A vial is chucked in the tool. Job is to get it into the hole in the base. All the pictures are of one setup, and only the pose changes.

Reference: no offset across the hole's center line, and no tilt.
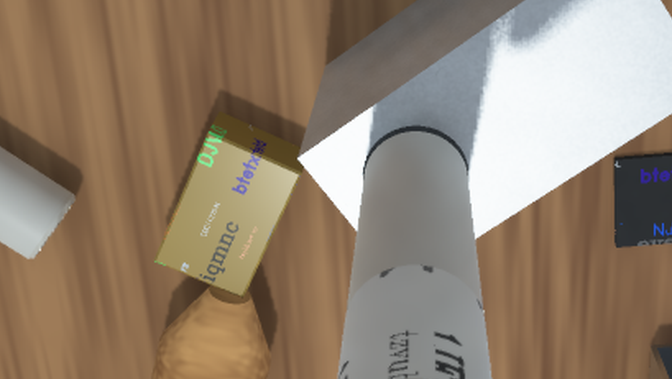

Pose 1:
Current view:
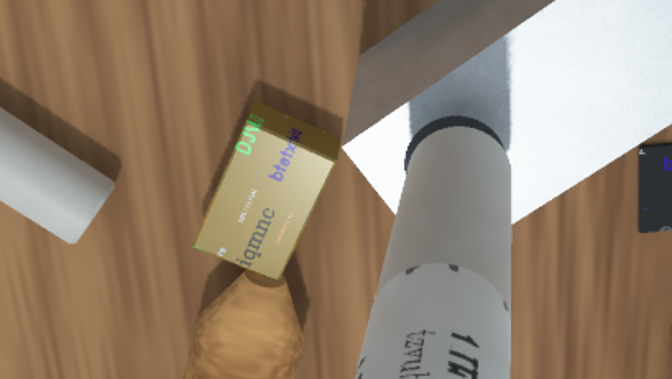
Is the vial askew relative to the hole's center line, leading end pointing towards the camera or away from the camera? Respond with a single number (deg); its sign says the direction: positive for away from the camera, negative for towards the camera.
+1
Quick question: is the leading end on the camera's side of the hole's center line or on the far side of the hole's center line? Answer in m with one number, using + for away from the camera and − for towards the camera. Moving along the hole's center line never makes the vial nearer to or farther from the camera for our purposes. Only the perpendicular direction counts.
-0.0019

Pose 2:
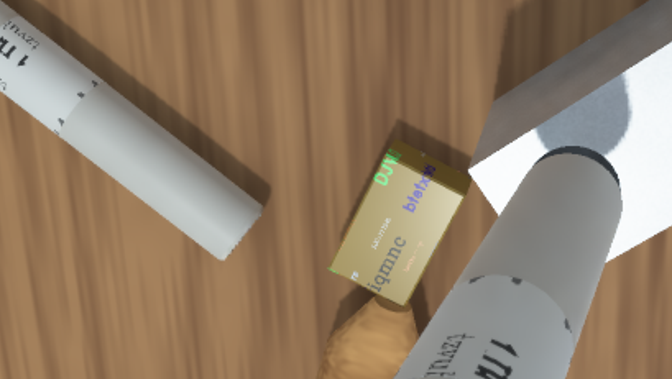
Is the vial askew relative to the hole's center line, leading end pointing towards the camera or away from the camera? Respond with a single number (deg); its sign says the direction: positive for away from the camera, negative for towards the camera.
-2
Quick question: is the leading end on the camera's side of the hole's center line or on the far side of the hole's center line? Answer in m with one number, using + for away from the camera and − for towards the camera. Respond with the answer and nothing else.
-0.0062

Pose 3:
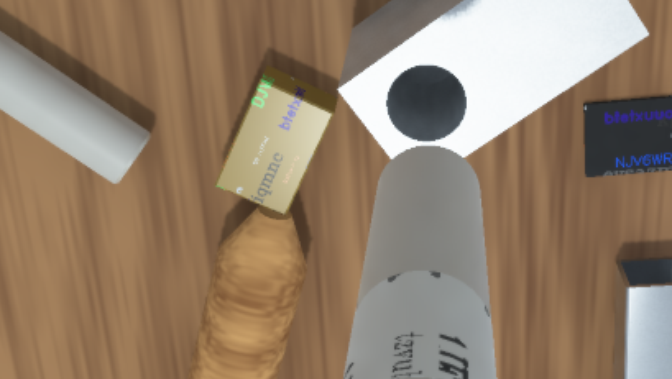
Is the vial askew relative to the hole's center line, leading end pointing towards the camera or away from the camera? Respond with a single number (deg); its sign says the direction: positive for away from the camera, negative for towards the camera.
+2
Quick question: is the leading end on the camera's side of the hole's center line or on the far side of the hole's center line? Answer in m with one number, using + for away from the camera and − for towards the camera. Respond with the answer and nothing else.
-0.0042

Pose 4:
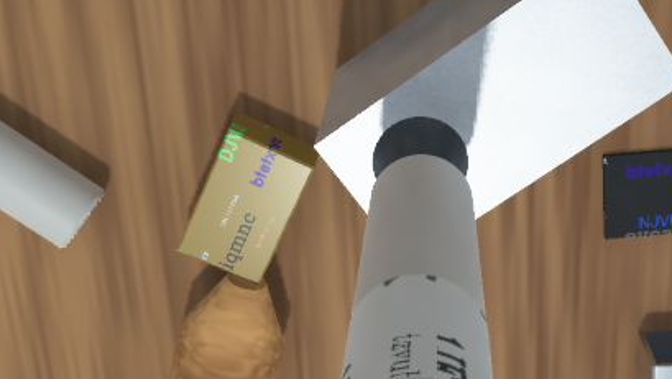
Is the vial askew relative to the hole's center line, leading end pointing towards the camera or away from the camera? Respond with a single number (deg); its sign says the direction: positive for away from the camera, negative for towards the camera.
+2
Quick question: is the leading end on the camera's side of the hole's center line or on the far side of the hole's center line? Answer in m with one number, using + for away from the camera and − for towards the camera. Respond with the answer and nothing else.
+0.0001

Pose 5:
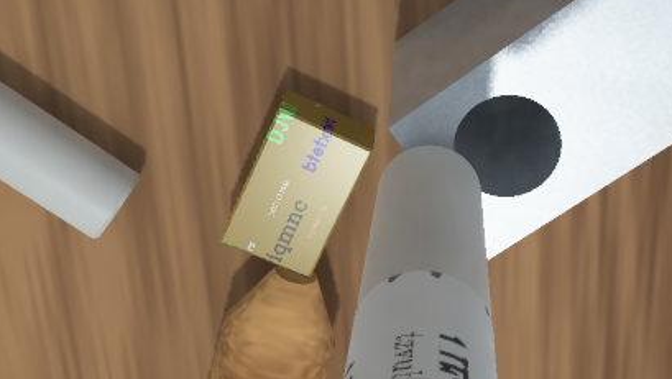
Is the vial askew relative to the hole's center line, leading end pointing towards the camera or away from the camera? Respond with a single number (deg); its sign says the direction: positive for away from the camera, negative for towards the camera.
+2
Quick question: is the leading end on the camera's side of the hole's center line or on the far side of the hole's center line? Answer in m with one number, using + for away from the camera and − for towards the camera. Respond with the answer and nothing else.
+0.0069

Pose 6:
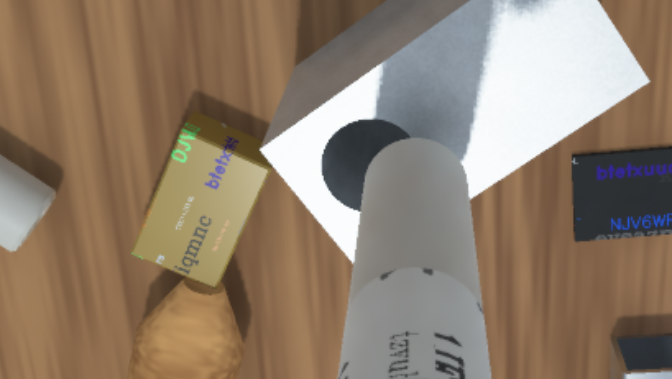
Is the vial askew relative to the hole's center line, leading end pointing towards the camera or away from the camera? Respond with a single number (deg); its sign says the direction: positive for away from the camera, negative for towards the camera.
0
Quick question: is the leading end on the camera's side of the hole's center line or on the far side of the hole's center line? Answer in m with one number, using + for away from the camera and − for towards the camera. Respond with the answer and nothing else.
-0.0017

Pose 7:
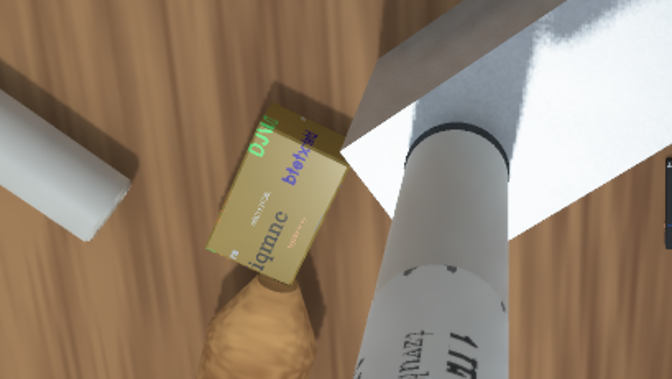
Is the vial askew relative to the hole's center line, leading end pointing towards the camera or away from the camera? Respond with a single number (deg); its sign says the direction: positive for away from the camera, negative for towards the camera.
0
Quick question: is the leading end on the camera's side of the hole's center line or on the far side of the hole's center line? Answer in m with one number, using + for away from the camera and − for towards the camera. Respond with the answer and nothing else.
0.0000
